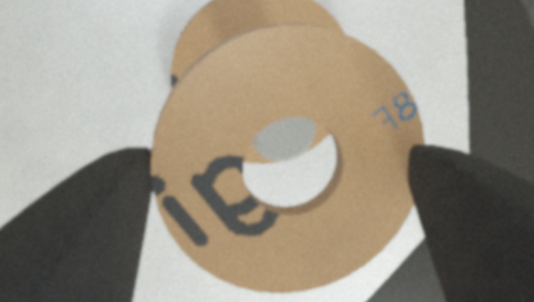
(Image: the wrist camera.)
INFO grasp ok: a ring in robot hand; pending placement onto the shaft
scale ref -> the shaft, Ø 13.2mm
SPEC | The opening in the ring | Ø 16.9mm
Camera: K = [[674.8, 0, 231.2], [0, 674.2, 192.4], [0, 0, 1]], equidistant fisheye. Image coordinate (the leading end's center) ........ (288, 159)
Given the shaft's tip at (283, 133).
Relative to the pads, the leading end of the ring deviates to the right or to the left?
Left
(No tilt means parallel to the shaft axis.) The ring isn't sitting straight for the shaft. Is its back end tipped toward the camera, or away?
Toward
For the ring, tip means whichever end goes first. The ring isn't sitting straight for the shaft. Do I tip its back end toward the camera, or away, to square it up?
Away
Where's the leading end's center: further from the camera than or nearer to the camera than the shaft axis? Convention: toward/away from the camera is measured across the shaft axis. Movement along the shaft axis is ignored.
Nearer
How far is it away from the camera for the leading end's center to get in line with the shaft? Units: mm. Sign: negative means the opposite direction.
2.5
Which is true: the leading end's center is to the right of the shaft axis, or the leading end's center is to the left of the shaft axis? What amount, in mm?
Left, 0.7 mm
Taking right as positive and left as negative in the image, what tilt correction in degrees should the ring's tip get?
6°
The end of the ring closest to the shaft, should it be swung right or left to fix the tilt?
It should be swung right.
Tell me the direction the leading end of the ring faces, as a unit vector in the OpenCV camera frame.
[-0.13, -0.33, 0.94]
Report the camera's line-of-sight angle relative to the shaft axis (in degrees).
22°
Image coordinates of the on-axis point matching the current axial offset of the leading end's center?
(296, 170)
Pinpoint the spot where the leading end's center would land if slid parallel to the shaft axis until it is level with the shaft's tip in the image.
(276, 123)
